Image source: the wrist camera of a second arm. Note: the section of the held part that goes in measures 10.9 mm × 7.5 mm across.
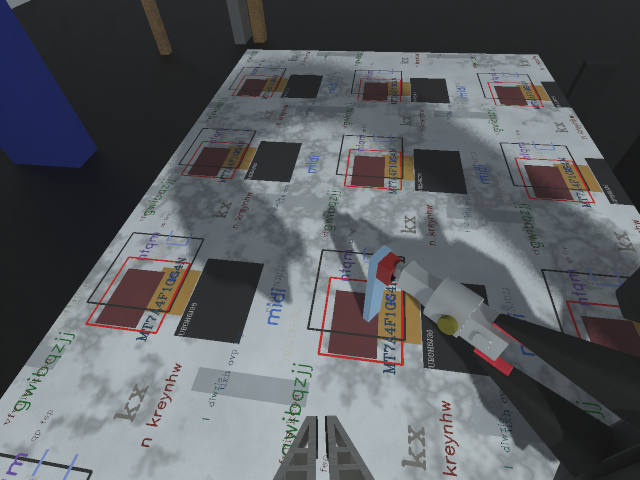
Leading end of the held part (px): (396, 268)
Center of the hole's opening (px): (395, 273)
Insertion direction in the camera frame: [-0.71, -0.52, 0.48]
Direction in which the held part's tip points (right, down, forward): [-0.71, -0.52, 0.48]
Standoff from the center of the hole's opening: 0.1 mm
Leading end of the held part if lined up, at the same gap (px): (395, 273)
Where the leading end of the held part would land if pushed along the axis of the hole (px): (396, 268)

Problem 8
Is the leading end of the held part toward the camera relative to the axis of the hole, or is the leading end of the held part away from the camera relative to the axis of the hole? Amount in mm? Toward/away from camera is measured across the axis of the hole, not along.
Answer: Can't tell exactly from this view: somewhere between 10.0 mm toward and 1.0 mm away. A closer look or another angle would help.

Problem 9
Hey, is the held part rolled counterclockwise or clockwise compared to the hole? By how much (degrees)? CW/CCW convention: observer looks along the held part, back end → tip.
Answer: Hard to tell from this view: somewhere between 30.0° clockwise and 2.0° clockwise. A closer look or another angle would help.

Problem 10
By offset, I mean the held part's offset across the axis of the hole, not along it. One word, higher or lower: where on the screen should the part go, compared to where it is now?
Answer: lower

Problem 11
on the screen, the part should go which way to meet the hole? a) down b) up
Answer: a

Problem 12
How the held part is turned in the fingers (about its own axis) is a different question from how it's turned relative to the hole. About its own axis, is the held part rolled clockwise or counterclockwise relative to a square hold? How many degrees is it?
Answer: Can't tell exactly from this view: probably between 15.0° clockwise and 13.0° counterclockwise. I'd look again from closer, or from another side.
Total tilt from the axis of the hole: 0.0°
